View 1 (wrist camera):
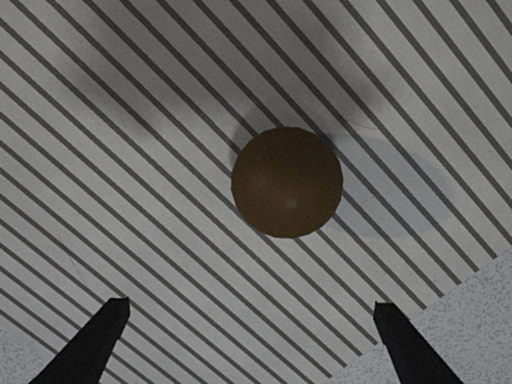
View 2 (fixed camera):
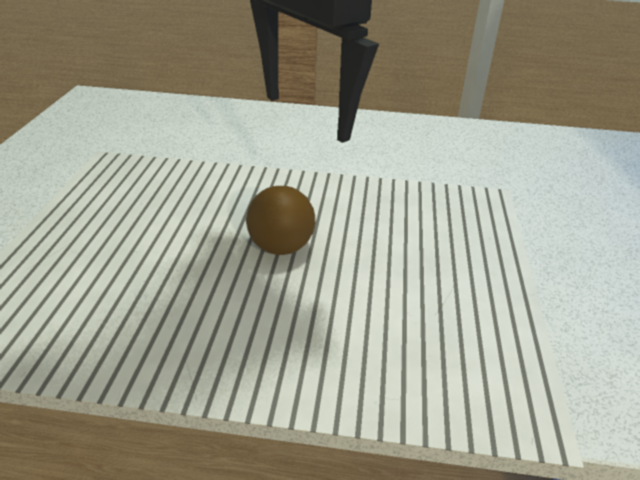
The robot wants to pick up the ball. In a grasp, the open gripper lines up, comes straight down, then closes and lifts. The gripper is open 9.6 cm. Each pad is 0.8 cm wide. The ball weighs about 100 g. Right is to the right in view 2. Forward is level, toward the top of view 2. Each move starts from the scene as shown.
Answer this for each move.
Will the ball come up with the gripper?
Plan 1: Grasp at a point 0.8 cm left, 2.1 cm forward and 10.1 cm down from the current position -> No.
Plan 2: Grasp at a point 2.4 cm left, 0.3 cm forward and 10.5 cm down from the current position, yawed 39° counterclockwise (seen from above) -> Yes.
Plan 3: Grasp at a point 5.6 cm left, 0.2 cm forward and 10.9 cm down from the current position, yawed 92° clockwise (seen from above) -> No.
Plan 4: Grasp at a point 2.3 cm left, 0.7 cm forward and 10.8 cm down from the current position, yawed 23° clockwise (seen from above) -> Yes.
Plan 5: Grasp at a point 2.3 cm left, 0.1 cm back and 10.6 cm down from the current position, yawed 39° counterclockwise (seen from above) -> Yes.
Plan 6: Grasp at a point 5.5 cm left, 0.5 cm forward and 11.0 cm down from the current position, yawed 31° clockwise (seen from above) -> No.
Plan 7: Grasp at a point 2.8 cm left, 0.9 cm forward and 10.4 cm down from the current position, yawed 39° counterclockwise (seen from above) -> Yes.
